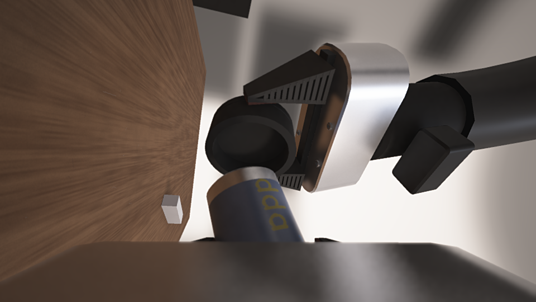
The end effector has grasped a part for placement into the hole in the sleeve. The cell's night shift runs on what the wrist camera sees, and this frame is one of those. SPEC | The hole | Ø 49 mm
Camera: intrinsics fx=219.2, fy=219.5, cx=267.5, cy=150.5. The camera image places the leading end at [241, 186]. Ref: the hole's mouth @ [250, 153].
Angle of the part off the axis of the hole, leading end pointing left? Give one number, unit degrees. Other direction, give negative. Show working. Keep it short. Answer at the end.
Leading end at [241, 186]
30 mm back along its center line: [258, 238]
If it were straight, that would be at [236, 238]
The difference has a component of 22.5 px right
At about 2.12 px/mm, that's 22.5 / 2.12 = 10.6 mm
Its rear end leans asin(10.6 / 30) = 21° that way, so its leading end points left
Answer: +21

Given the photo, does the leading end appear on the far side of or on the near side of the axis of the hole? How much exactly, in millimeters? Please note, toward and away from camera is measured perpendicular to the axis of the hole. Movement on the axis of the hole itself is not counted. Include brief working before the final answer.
Leading end at [241, 186], hole at [250, 153]
Gap along the axis ≈ 25.7 mm
Pushed straight in, it lands at [245, 154]
Its miss has a component of 1.3 px to the far side
Scale that way ≈ 1.12 px/mm
Offset = 1.3 / 1.12 = 1.2 mm
Answer: far side, 1.2 mm

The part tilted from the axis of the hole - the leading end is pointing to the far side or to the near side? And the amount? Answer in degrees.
near side, 7°
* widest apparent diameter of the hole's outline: 76 px
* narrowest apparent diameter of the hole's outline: 55 px
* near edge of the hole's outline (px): [254, 122]
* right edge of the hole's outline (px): [288, 156]
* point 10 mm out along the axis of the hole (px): [250, 164]
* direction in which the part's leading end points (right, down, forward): [-0.34, -0.74, 0.58]
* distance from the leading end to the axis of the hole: 3.9 mm
